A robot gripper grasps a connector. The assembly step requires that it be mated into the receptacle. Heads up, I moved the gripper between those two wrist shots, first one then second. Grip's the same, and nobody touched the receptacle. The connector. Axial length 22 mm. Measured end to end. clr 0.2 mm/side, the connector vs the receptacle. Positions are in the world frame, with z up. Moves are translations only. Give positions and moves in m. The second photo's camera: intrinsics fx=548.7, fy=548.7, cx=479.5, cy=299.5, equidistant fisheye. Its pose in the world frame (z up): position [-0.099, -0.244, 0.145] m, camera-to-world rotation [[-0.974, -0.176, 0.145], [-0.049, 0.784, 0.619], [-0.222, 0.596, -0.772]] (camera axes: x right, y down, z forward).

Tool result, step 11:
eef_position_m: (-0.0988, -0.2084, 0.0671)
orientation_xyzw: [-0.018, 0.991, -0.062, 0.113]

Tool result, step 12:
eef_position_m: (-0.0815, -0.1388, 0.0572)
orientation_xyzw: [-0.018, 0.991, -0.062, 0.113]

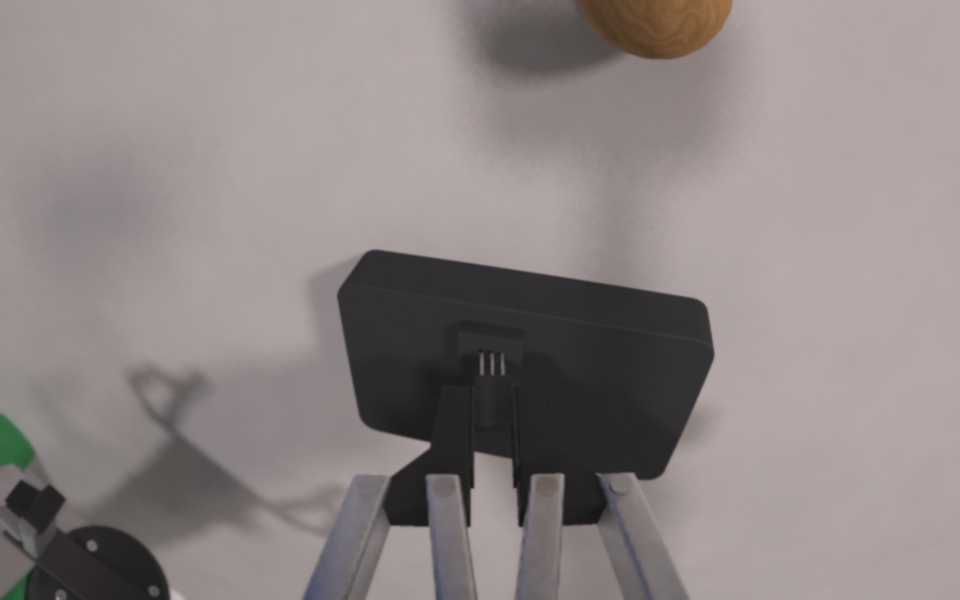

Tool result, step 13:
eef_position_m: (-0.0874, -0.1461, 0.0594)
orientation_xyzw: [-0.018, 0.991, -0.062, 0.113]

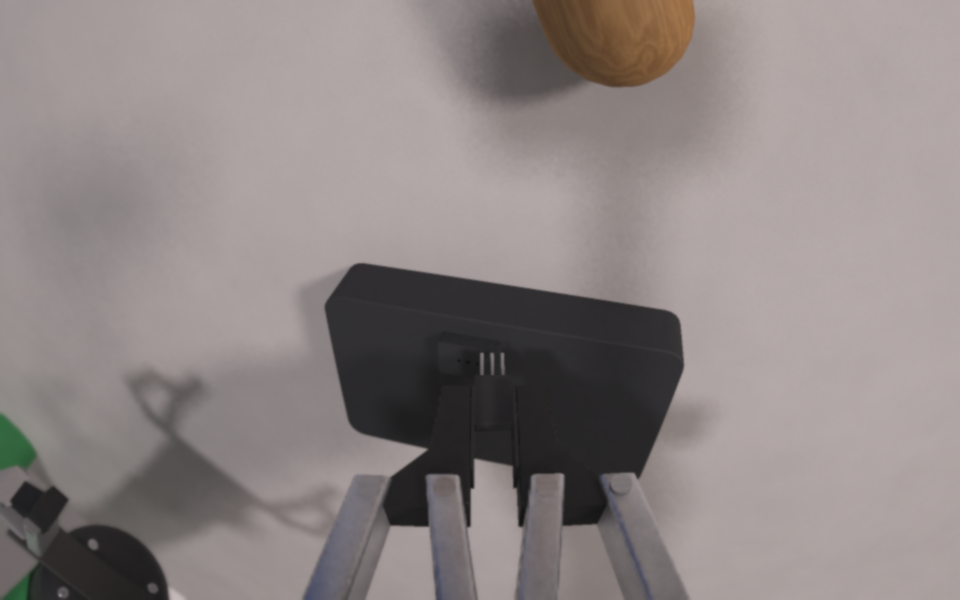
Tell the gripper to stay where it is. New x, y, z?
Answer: (-0.0874, -0.1461, 0.0594)

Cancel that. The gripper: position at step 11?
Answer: (-0.0988, -0.2084, 0.0671)
